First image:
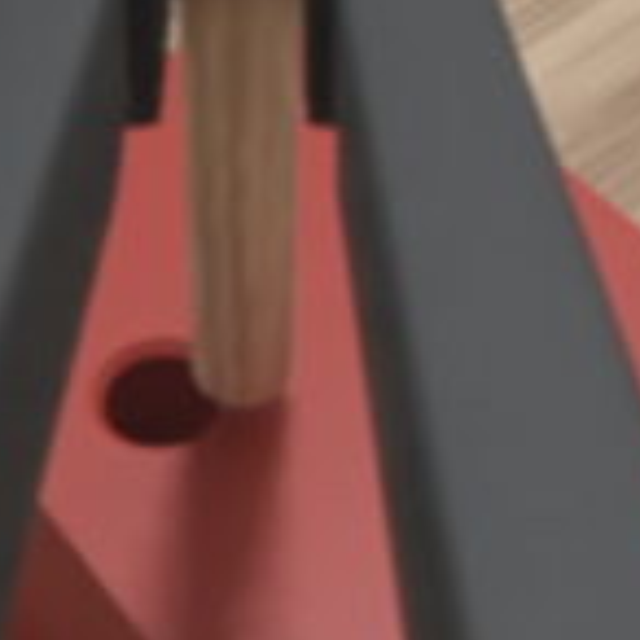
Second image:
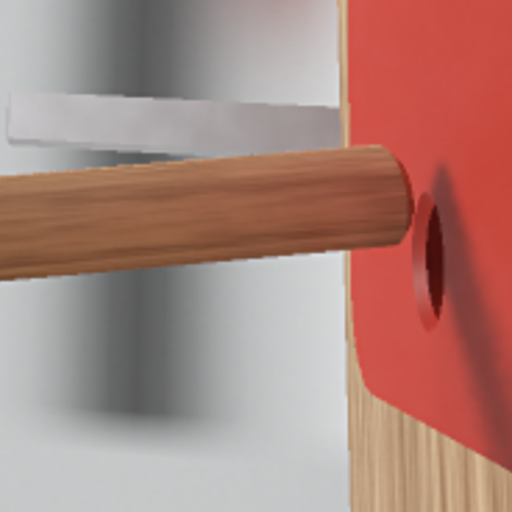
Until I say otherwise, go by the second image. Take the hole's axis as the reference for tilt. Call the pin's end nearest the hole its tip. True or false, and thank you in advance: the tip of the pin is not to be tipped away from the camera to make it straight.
True
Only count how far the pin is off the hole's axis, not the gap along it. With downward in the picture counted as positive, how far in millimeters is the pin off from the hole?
-6 mm
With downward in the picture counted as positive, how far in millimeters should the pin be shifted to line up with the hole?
+6 mm
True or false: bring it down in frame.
True
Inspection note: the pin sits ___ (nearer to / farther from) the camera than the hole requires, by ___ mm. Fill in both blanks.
Nearer to, 5 mm
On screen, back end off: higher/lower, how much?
Lower, 8°
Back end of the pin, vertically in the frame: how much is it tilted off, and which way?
8°, down
